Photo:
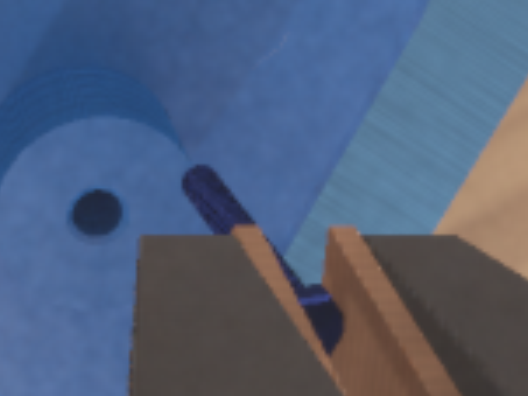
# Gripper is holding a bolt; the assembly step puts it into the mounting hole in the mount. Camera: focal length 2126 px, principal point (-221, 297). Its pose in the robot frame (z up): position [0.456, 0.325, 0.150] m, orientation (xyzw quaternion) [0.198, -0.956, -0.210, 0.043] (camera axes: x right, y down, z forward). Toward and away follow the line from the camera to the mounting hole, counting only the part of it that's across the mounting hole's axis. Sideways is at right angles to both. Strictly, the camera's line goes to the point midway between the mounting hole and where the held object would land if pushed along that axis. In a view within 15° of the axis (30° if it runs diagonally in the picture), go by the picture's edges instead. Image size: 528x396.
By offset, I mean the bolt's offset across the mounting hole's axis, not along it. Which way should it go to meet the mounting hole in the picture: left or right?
Left

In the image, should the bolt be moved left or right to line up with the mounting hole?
Left

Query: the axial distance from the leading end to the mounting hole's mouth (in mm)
4.2 mm

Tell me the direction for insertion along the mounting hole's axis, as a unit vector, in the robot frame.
[0.00, 0.00, -1.00]

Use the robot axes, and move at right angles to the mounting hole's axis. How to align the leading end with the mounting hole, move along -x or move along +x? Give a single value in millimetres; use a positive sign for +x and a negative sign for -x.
4.6

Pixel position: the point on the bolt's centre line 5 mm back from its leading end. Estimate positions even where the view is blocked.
(217, 205)

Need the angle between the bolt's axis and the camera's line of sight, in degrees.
27.1°

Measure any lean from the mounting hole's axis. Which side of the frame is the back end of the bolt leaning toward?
Right

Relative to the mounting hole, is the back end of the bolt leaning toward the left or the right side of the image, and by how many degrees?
Toward the right side, 5.1 degrees

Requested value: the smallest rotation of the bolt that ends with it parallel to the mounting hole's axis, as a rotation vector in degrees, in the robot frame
[-2, 5, 0]

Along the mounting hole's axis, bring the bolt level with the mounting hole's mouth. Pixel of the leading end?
(189, 161)

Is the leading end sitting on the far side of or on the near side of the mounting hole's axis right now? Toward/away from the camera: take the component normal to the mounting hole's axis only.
Near side

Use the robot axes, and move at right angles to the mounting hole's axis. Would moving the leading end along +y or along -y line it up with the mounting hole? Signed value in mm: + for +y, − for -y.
7.0

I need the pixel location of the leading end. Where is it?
(199, 181)

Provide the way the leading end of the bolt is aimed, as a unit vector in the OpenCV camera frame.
[-0.10, -0.41, 0.90]

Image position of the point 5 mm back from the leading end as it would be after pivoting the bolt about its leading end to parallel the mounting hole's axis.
(210, 205)
